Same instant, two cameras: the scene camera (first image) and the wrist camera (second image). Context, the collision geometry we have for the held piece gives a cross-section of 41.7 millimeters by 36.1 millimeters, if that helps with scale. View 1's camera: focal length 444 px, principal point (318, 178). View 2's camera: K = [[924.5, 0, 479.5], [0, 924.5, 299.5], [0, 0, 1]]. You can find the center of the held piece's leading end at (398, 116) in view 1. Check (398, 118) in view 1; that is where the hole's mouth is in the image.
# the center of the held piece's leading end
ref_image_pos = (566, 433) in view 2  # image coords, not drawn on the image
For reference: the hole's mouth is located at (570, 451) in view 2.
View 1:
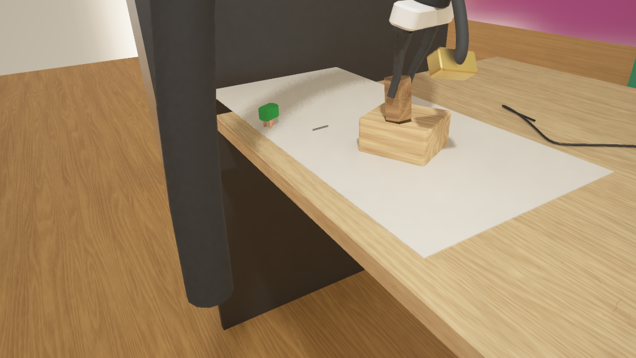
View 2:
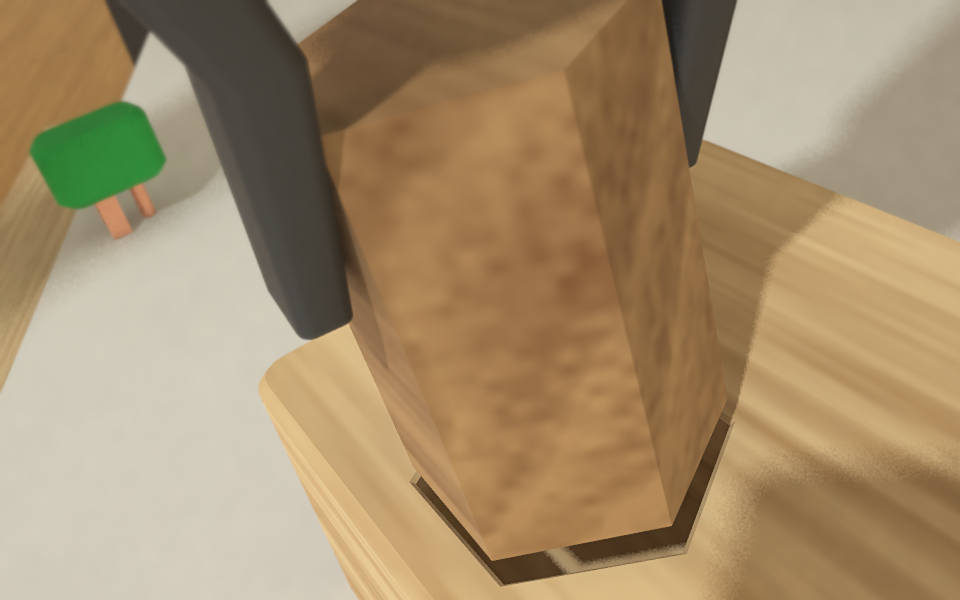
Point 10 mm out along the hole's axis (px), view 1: (398, 112)
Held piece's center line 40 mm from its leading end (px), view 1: (397, 89)
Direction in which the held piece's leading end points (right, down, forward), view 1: [0.11, 0.87, 0.47]
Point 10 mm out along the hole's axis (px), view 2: (558, 397)
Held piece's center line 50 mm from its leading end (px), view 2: (456, 77)
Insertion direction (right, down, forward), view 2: [0.20, 0.78, 0.59]
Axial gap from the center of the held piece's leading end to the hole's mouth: 3.4 mm
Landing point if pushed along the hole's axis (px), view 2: (569, 451)
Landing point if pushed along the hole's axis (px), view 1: (398, 118)

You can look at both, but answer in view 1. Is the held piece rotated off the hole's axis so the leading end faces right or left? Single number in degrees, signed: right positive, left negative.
4

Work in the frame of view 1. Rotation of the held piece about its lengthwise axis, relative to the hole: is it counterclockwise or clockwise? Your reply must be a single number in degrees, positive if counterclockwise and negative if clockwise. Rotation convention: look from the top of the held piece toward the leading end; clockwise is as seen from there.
-2

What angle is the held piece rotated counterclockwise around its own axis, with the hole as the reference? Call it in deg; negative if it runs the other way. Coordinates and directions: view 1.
-2

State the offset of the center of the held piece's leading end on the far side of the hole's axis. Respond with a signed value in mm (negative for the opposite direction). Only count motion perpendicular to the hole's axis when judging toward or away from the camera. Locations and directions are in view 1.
0.0

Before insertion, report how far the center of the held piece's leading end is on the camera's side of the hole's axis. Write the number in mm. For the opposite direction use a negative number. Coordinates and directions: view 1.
0.0

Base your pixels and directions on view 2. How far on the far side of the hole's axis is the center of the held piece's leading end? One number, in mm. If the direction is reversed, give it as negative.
0.1
